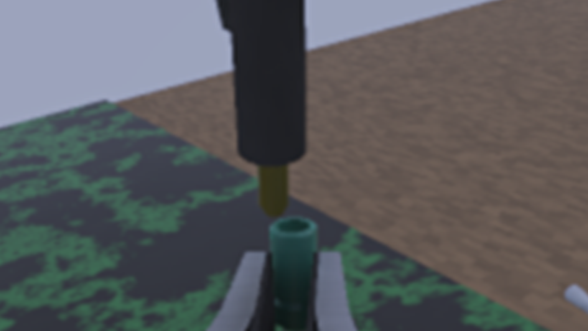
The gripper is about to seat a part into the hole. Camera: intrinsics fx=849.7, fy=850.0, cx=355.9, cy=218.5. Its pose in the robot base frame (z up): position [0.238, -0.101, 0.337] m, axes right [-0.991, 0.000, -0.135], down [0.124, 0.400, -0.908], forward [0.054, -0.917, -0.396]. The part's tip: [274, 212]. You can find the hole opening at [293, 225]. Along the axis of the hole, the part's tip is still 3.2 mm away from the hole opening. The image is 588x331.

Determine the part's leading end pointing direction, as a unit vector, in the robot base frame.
[0.16, -0.17, -0.97]
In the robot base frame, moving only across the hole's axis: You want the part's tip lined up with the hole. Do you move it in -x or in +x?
-x
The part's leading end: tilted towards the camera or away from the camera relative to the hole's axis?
away
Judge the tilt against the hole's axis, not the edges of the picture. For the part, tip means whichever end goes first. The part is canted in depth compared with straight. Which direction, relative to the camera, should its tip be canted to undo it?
Toward the camera
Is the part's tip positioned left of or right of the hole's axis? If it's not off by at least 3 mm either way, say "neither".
left
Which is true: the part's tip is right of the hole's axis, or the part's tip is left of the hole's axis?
left
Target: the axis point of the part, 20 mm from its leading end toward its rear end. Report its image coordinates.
[271, 126]
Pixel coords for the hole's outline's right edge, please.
[310, 225]
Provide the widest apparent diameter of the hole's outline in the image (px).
34
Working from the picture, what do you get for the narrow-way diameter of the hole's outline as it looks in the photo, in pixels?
14
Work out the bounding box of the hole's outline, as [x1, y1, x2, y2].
[276, 219, 310, 232]
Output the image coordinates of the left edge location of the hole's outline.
[276, 226]
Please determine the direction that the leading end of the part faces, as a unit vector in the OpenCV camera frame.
[-0.02, 0.84, 0.55]
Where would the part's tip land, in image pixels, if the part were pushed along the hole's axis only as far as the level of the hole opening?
[275, 226]
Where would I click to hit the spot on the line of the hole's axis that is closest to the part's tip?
[292, 211]
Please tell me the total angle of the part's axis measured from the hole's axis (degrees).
10
